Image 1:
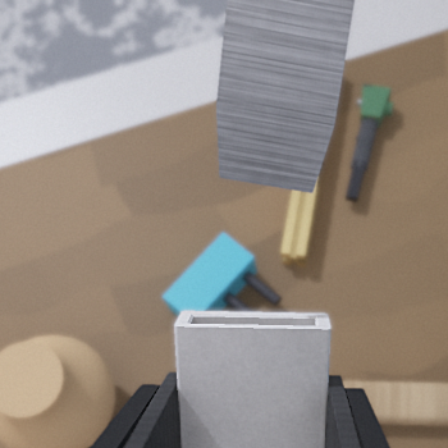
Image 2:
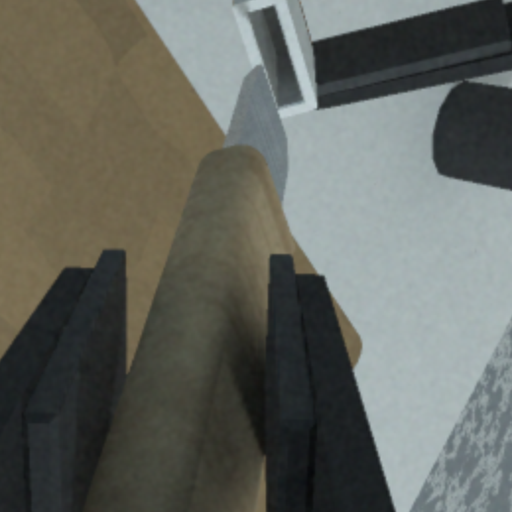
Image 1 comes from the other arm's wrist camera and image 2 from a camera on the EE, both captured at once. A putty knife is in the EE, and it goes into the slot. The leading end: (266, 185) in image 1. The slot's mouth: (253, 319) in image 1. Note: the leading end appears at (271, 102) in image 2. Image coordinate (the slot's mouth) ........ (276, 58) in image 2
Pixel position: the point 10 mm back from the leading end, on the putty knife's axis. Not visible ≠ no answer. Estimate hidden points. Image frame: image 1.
(278, 97)
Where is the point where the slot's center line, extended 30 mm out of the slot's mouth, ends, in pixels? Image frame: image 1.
(252, 68)
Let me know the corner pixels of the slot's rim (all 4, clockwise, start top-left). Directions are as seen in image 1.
(193, 314), (315, 316), (316, 325), (189, 322)
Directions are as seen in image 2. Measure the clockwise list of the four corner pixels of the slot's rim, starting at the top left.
(246, 13), (274, 5), (303, 101), (277, 108)
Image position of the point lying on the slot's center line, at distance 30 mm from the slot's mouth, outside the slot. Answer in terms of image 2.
(278, 157)
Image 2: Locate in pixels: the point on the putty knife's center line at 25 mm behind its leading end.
(254, 177)
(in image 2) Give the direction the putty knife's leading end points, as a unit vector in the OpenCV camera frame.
[0.10, -0.57, 0.82]
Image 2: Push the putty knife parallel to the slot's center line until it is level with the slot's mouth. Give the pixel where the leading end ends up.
(271, 50)
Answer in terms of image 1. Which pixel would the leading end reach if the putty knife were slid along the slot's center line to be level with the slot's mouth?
(265, 319)
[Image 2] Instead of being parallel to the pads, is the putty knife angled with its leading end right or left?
Right
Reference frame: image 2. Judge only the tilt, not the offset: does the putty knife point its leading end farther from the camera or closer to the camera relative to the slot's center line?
Farther
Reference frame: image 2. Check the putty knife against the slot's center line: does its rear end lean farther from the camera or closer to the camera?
Closer
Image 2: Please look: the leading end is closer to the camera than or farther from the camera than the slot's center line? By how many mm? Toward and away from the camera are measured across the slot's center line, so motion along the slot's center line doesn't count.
1.5 mm closer
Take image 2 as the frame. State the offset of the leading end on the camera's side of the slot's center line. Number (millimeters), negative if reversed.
1.5
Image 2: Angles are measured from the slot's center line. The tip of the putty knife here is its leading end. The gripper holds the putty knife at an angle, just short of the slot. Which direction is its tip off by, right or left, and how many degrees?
Right, 5 degrees
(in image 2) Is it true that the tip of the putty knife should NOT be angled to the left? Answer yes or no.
no
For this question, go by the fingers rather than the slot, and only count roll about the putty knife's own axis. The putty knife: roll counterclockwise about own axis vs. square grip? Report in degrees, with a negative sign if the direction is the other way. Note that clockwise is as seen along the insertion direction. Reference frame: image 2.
20
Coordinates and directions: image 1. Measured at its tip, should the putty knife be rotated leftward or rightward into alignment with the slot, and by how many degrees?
Rightward, 8°
